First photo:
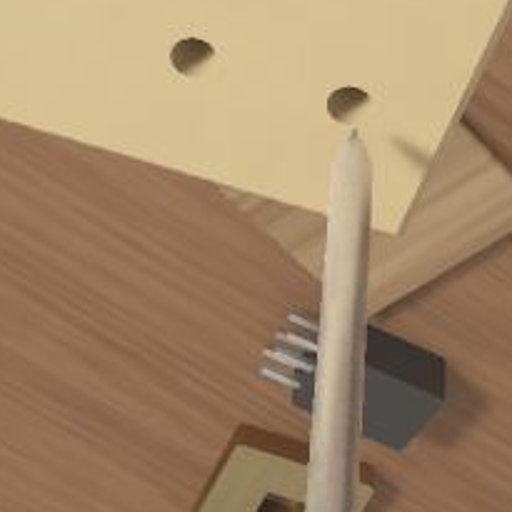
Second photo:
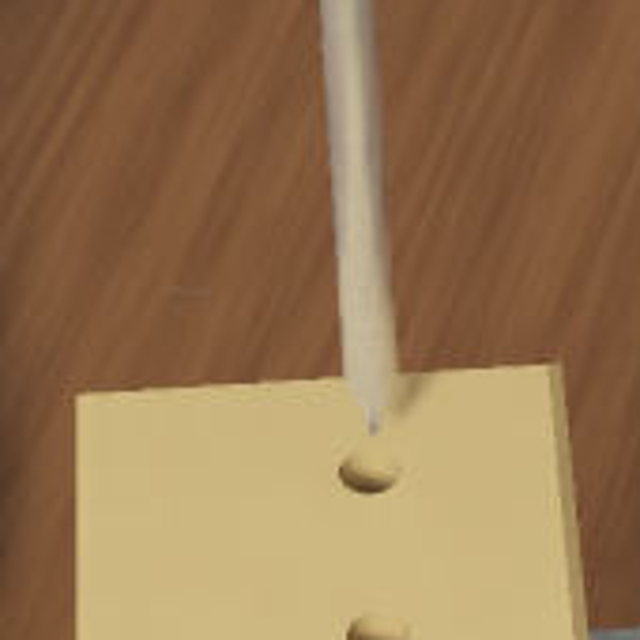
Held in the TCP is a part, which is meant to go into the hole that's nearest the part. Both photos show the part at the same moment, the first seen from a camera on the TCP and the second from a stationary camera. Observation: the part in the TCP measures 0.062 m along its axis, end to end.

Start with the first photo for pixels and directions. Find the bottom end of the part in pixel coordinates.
[355, 131]
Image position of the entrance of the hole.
[349, 105]
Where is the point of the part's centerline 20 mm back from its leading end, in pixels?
[341, 351]
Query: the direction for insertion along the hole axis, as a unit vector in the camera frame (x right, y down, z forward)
[0.05, -0.61, 0.79]
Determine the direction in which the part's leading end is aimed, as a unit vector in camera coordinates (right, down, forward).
[0.05, -0.61, 0.79]
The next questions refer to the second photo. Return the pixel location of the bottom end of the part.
[374, 432]
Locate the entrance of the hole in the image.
[369, 471]
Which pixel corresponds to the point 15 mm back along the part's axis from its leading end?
[360, 201]
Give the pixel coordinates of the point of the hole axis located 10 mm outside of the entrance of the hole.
[360, 322]
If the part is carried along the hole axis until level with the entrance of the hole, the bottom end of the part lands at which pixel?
[376, 462]
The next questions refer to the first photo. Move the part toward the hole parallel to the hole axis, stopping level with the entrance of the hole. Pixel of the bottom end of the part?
[356, 112]
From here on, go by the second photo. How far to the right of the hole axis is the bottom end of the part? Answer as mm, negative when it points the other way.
0.3
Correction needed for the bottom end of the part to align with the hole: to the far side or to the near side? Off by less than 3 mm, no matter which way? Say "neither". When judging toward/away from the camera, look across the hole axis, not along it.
neither
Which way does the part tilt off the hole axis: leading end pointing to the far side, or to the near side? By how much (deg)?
0°
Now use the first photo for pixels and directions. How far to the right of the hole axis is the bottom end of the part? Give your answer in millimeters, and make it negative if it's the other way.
0.5
